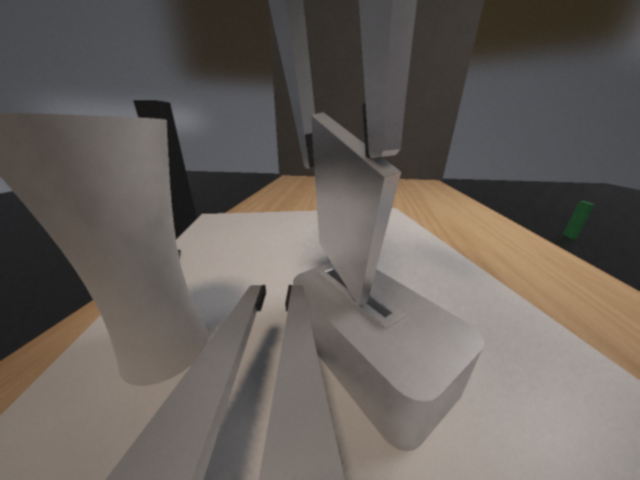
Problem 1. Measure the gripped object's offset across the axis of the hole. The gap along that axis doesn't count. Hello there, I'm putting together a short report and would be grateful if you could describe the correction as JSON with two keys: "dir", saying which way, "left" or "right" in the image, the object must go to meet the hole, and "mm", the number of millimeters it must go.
{"dir": "right", "mm": 10.4}
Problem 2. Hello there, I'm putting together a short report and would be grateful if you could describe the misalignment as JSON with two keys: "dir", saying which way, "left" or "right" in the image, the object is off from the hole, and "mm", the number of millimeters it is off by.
{"dir": "left", "mm": 10.4}
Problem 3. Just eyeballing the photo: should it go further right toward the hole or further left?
It should go further right.
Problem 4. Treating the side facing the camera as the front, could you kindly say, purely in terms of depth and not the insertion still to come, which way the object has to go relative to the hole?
Toward the front
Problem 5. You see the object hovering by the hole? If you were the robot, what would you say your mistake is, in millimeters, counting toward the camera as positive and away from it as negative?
-6.6 mm
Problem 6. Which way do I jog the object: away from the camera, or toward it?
toward
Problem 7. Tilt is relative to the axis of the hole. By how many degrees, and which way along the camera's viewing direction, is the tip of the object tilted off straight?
24° away from the camera
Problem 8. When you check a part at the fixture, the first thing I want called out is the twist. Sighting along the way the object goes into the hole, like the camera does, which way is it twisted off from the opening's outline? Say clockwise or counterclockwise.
clockwise
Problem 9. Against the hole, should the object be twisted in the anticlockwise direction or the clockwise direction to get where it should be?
anticlockwise
